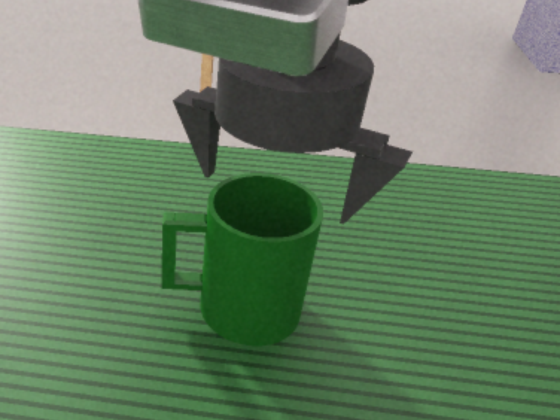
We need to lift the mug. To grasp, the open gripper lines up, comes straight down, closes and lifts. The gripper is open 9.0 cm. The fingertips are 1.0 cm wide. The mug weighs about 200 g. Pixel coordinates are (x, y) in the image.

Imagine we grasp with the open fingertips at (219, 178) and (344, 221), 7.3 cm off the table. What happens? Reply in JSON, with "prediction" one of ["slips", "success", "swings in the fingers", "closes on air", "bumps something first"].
{"prediction": "slips"}
